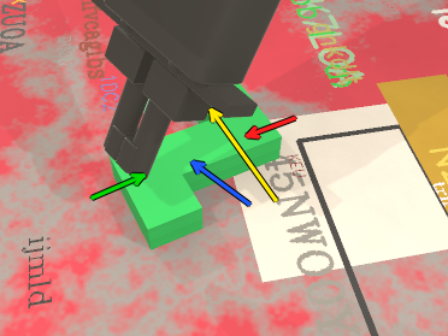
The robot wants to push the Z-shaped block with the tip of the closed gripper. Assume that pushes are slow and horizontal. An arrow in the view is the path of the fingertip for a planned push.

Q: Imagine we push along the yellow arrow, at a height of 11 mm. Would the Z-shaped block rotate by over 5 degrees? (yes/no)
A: yes
